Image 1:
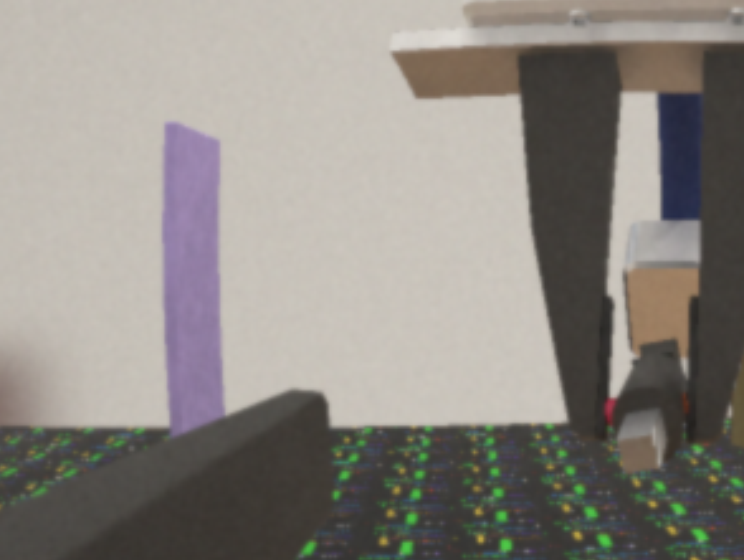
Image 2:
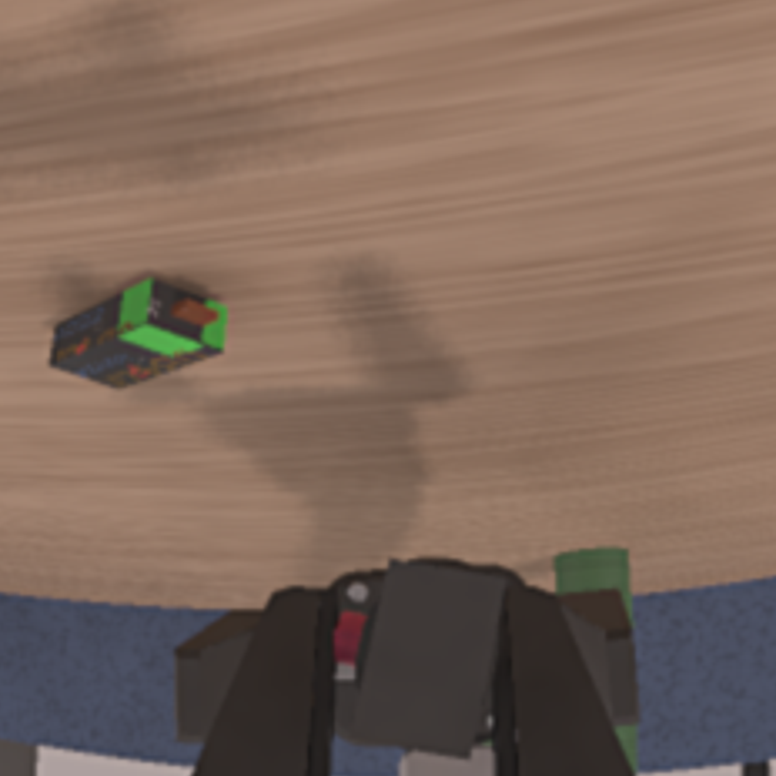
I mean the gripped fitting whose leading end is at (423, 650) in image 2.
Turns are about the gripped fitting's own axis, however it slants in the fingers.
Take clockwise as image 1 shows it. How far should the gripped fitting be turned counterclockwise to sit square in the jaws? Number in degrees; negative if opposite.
-11
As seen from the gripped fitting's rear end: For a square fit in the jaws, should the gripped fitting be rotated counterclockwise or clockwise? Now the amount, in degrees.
11 degrees counterclockwise
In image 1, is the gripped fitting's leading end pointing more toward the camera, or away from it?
Toward
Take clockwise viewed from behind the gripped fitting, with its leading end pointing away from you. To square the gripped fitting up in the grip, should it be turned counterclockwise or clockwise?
Counterclockwise
